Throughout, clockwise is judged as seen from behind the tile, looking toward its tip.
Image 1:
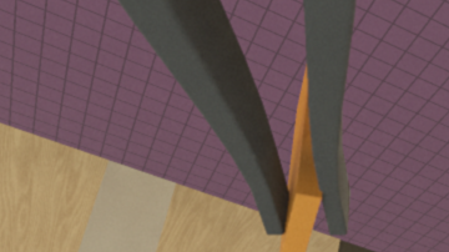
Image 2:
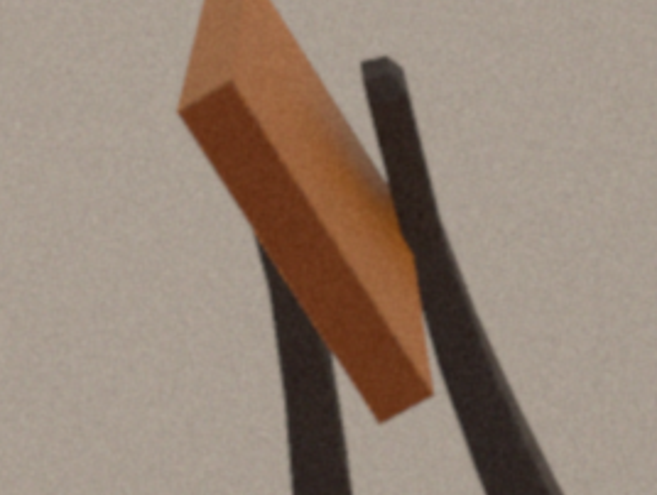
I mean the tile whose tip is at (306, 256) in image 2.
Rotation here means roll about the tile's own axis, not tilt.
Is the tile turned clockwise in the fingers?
yes

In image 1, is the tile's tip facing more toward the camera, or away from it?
away

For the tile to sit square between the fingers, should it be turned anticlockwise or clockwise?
anticlockwise
